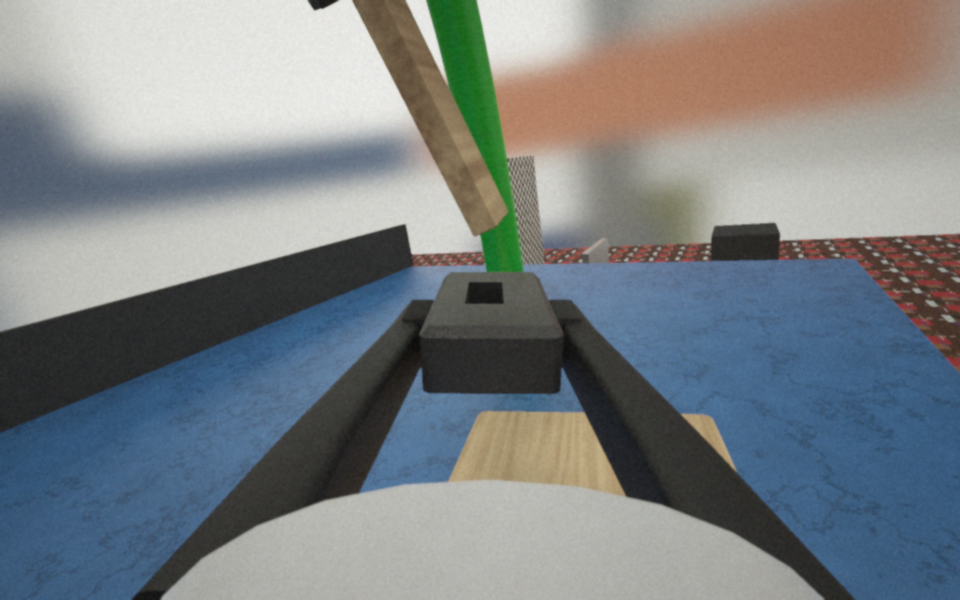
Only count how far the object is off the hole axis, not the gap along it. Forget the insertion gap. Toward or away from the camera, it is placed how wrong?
Too far away from the camera

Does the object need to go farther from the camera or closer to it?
Closer to the camera, by 5.4 mm.

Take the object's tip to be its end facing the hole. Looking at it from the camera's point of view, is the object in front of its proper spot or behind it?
behind

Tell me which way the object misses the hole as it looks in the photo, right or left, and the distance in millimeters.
Right, 2.2 millimeters

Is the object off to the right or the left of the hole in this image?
The right

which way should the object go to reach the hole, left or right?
left

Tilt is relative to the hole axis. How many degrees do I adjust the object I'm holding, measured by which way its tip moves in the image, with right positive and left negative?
-27°
